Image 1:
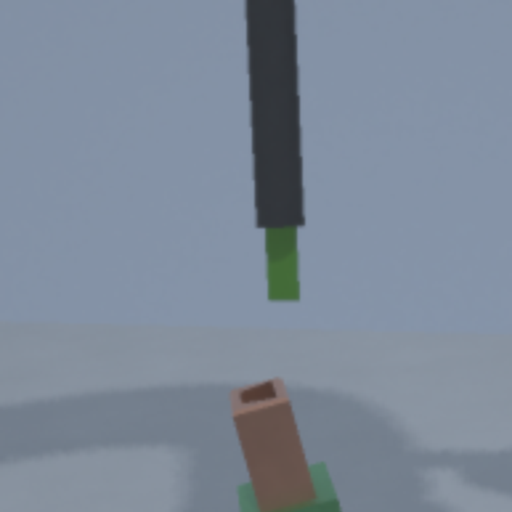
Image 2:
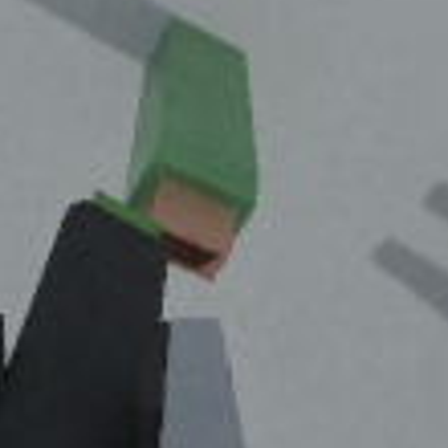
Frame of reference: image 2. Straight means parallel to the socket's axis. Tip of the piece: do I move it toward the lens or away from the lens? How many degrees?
Toward the lens, 13°

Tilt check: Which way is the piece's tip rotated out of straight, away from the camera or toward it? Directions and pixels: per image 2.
The tip is rotated 13° away from the camera.

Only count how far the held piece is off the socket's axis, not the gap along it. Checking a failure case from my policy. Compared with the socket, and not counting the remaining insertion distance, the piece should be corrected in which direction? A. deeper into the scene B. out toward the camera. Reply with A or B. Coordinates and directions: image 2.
A

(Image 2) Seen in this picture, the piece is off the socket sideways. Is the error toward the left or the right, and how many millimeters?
Toward the left, 8.7 mm

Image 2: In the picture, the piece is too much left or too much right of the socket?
Too much left
